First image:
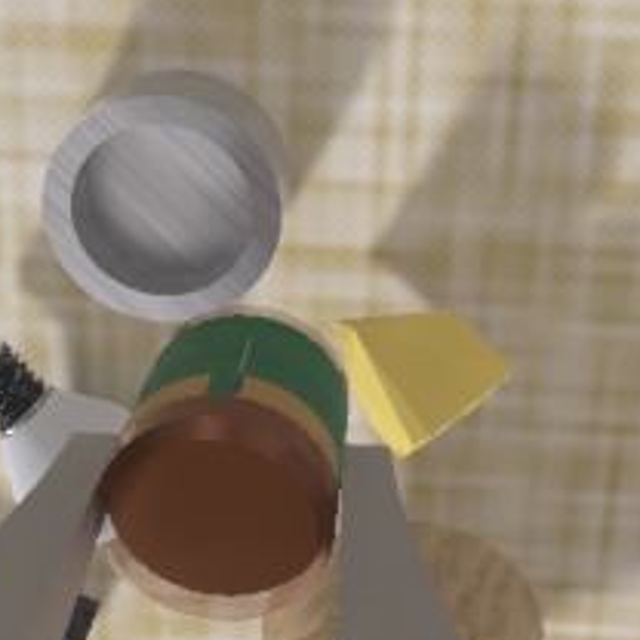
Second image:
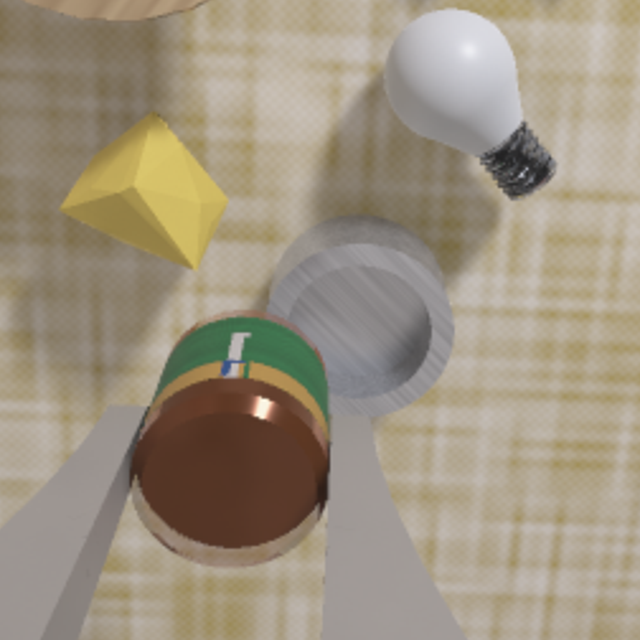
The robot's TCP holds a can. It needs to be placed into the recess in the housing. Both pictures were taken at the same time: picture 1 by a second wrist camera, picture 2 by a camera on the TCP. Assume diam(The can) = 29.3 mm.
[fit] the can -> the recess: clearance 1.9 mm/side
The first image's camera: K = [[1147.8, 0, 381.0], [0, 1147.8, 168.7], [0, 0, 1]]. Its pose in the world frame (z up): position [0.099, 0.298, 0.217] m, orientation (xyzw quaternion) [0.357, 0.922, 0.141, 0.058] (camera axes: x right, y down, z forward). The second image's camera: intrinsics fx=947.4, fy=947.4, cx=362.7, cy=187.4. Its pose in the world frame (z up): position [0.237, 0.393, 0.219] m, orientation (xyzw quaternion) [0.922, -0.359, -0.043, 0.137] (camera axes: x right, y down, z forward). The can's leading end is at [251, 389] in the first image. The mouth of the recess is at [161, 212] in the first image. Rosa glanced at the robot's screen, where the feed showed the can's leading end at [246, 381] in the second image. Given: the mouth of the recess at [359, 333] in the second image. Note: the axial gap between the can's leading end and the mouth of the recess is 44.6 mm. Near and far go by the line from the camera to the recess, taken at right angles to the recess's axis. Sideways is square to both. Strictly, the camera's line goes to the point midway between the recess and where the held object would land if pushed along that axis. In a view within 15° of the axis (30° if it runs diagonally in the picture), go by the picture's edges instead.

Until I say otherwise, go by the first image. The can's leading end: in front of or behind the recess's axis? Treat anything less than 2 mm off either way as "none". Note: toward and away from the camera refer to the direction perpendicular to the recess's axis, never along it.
Behind
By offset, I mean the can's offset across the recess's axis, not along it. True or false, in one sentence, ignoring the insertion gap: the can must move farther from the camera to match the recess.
False, it must not move farther from the camera.
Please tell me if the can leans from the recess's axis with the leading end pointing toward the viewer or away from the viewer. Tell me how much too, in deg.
1 deg toward
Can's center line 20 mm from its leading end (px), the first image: [230, 465]
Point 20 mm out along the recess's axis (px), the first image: [139, 252]
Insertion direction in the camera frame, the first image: [0.01, -0.30, 0.95]
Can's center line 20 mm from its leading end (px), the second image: [237, 439]
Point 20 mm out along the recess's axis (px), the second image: [360, 374]
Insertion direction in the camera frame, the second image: [-0.02, -0.28, 0.96]
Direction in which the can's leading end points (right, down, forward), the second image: [-0.04, -0.27, 0.96]
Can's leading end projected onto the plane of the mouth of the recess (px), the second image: [266, 286]
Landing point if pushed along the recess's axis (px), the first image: [278, 272]
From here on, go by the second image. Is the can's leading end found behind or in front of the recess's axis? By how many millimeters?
10.0 mm in front
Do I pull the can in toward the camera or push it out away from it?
Push it out away from the camera, 10.0 mm.
